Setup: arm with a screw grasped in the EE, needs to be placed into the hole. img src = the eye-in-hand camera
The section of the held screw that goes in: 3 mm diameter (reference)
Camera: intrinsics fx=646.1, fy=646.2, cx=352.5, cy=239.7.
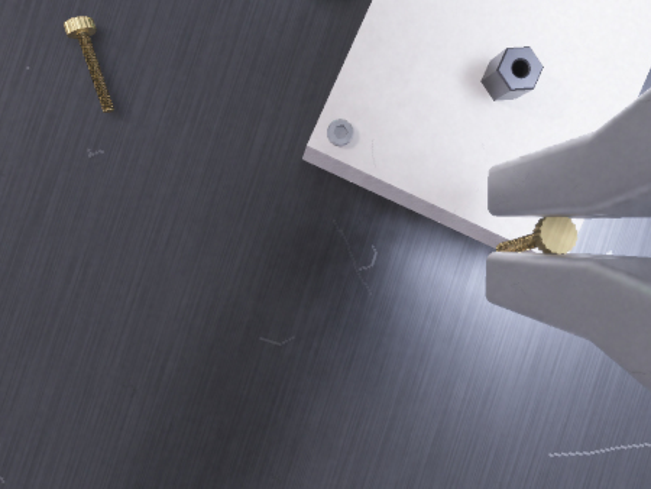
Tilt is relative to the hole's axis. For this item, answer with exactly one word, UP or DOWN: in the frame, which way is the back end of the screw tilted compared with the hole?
UP
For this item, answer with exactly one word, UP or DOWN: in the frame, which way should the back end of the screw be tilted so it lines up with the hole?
DOWN
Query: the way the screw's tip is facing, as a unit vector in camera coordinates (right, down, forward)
[-0.20, 0.14, 0.97]
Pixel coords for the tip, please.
(502, 249)
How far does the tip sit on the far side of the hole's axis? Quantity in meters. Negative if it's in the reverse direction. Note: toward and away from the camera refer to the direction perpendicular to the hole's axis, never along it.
-0.0156
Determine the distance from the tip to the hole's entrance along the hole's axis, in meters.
0.0029
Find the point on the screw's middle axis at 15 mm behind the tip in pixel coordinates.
(536, 239)
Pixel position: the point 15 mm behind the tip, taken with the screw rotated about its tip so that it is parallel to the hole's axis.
(530, 252)
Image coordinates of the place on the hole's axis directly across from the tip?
(526, 64)
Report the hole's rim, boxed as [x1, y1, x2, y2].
[512, 59, 529, 76]
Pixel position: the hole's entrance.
(520, 68)
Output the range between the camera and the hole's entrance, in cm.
14.5 cm
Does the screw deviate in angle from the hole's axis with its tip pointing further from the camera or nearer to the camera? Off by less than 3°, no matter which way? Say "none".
Nearer
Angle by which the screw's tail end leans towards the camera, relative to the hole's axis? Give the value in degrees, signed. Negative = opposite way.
-8
